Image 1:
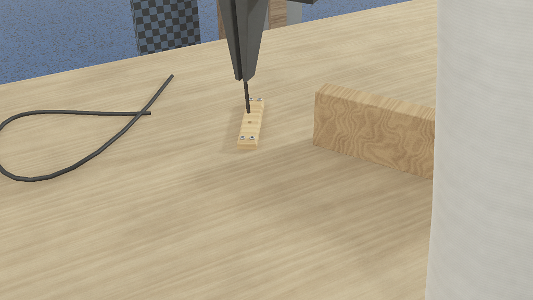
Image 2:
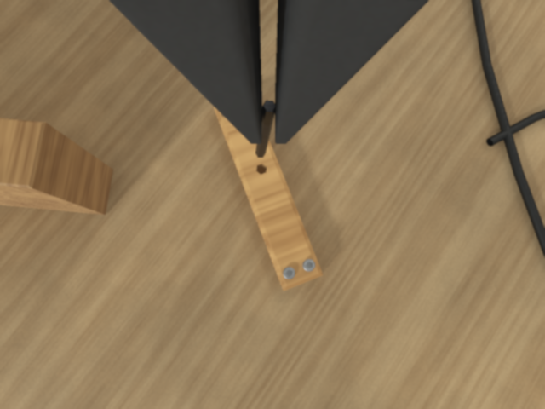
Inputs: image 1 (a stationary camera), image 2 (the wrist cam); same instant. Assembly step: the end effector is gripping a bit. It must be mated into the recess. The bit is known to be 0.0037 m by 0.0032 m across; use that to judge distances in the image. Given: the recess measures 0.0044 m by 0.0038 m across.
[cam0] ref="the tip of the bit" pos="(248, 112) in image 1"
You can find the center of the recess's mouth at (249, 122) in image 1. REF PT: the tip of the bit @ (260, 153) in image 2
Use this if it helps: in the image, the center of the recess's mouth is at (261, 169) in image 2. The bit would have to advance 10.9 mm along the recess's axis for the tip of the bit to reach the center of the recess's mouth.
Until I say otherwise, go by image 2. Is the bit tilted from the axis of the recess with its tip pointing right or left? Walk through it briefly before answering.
Tip at (260, 153)
30 mm back along its center line: (267, 118)
If it were straight, that would be at (261, 120)
The difference has a component of 5.5 px right
At about 3.56 px/mm, that's 5.5 / 3.56 = 1.5 mm
Its rear end leans asin(1.5 / 30) = 3° that way, so its tip points left
Answer: Left
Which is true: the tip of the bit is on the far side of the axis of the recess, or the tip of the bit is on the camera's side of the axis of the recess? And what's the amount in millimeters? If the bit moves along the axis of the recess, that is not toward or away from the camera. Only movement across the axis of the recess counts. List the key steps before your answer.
Image 2: tip at (260, 153), recess at (261, 169)
Image 1: tip at (248, 112), recess at (249, 122)
Let g be the gap along the axis, d the offset away from image 2's camera, and s the offset to the right in image 2
s ≈ -0.6 mm
In image 2 it looks 5.5 mm out along the axis: 0.26 g + 0.96 d + 0.01 s = 5.5
In image 1 it looks 8.1 mm out along the axis: 0.86 g - 0.44 d + 0.25 s = 8.1
Solving: g = 11.0 mm, d = 2.8 mm
Answer: Far side, 2.8 mm
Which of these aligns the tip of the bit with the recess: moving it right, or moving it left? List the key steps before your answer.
Tip at (260, 153), recess at (261, 169)
Gap along the axis ≈ 10.9 mm
Pushed straight in, it lands at (260, 162)
Its miss has a component of 1.6 px left
Scale that way ≈ 2.58 px/mm
Offset = 1.6 / 2.58 = 0.6 mm
Answer: Right
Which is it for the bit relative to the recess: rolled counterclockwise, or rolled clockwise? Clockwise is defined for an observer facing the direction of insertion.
Clockwise
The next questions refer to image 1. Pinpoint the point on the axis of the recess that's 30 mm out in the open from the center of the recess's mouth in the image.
(248, 91)
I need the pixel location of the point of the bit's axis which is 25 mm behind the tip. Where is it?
(245, 86)
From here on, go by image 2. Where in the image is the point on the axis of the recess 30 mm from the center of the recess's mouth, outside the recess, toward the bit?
(262, 143)
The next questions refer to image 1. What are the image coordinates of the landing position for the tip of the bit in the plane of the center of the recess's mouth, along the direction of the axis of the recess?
(249, 123)
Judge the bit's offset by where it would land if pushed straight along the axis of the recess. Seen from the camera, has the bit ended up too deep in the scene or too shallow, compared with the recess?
Too shallow
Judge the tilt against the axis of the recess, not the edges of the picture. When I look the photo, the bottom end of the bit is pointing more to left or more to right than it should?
right
